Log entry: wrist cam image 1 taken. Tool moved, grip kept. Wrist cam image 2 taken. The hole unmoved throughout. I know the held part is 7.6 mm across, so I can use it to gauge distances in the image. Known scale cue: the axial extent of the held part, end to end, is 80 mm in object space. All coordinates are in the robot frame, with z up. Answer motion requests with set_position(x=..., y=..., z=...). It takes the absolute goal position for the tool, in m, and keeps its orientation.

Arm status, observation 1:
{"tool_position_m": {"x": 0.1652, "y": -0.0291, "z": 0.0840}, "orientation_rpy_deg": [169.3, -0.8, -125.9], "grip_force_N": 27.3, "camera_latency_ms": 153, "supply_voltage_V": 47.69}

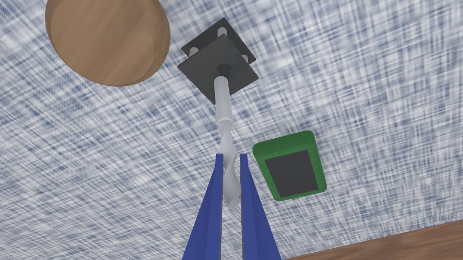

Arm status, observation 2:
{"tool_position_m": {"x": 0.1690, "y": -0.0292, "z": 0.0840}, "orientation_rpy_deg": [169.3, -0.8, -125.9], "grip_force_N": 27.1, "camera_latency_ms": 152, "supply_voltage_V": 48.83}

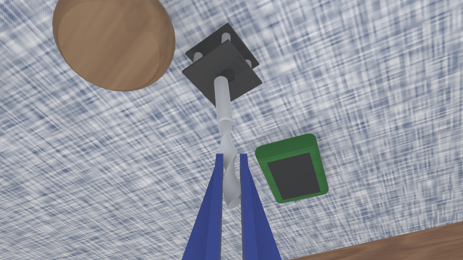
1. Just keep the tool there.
set_position(x=0.1690, y=-0.0292, z=0.0840)

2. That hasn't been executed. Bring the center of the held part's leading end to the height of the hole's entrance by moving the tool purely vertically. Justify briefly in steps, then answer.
Now at {"x": 0.1690, "y": -0.0292, "z": 0.0840}
Move by {"x": 0.0000, "y": 0.0000, "z": -0.0011}
x: 0.1690 + 0.0000 = 0.1690
y: -0.0292 + 0.0000 = -0.0292
z: 0.0840 - 0.0011 = 0.0829
=> set_position(x=0.1690, y=-0.0292, z=0.0829)

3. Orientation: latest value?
[169.3, -0.8, -125.9]

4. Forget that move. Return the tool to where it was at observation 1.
set_position(x=0.1652, y=-0.0291, z=0.0840)
